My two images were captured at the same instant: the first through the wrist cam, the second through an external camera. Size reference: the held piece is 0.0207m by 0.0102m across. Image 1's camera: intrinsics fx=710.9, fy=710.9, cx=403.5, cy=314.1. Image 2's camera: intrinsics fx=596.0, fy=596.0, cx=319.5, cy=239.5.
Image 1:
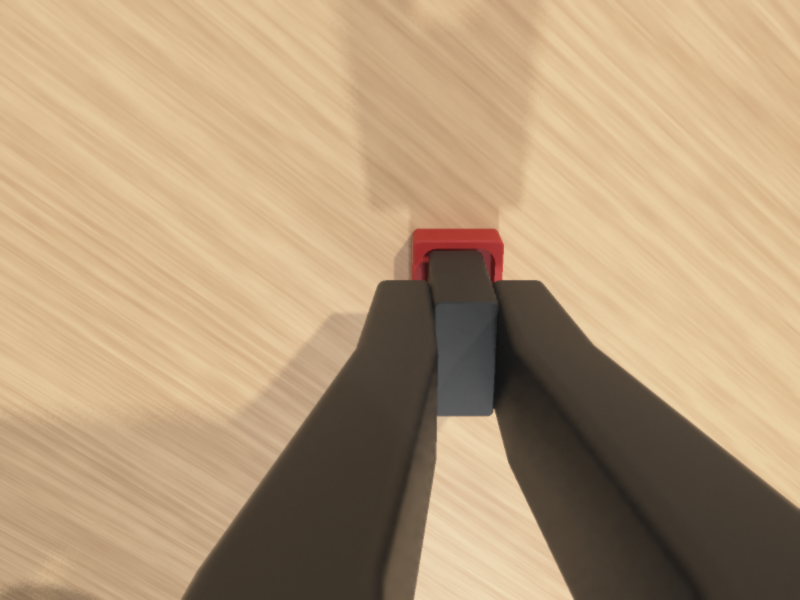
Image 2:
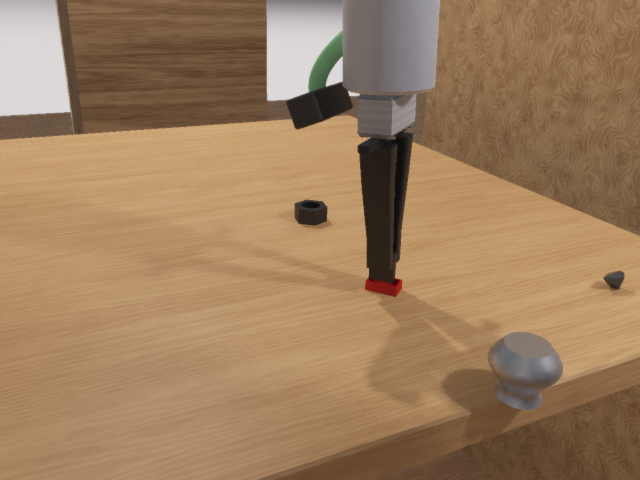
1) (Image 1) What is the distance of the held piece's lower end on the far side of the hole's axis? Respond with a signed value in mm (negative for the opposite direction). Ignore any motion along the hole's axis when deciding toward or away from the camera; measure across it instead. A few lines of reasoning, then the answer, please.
Image 1: leading end at (454, 301), hole at (456, 308)
Image 2: leading end at (381, 278), hole at (384, 280)
Let g be the gap along the axis, d the offset away from image 1's camera, and s the offset to the right in image 1
s ≈ -0.3 mm
In image 1 it looks -1.5 mm out along the axis: 0.39 g + 0.92 d = -1.5
In image 2 it looks 1.2 mm out along the axis: 0.89 g - 0.05 d + 0.45 s = 1.2
Solving: g = 1.4 mm, d = -2.2 mm
=> -2.2

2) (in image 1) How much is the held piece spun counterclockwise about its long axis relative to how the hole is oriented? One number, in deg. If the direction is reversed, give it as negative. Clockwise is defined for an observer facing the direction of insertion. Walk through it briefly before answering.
Across its leading end, its midline runs from (427, 301) to (480, 301)
Matched to the hole, that would run from (427, 301) to (480, 301)
So it's rolled about 0°
=> 0
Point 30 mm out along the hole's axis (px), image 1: (469, 380)
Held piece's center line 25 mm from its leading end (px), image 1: (464, 358)
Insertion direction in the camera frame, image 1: [0.00, -0.39, 0.92]
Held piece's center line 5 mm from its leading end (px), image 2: (382, 273)
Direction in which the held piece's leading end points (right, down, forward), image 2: [-0.03, 0.92, 0.40]
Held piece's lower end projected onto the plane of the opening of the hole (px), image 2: (381, 279)
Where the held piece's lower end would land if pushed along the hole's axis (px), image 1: (453, 298)
